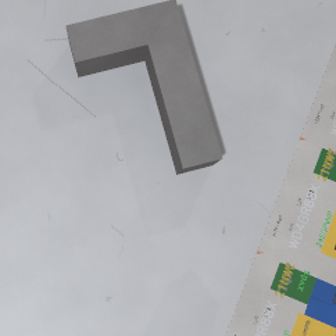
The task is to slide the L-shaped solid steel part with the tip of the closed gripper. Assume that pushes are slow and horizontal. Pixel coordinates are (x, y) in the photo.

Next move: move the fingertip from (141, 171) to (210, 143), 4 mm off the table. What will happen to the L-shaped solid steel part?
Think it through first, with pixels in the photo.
In the photo, it goes mostly right.
The center of mass is at (154, 74). Projected to the push's height, it's at (153, 79).
The push's line passes below the center of mass.
Pushing right, below the center of mass, turns it counterclockwise.
Answer: It slides, and turns counterclockwise by about 30° (seen from above).
